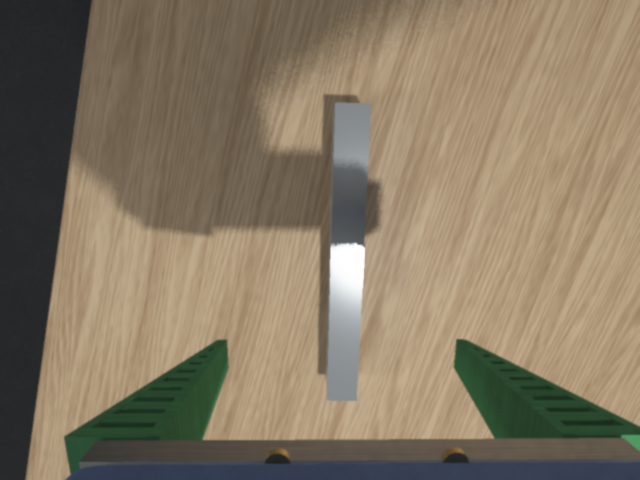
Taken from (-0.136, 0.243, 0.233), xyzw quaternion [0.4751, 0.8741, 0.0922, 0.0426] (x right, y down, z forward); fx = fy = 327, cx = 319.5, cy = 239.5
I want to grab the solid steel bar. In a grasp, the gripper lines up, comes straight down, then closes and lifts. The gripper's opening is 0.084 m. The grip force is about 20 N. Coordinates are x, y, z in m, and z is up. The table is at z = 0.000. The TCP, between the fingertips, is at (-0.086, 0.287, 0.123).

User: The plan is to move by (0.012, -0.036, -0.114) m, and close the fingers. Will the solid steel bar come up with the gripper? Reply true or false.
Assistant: false

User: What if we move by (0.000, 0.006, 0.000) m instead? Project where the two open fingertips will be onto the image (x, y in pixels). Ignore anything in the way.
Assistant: (241, 361) and (466, 360)

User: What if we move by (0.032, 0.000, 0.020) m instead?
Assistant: (162, 462) and (420, 461)
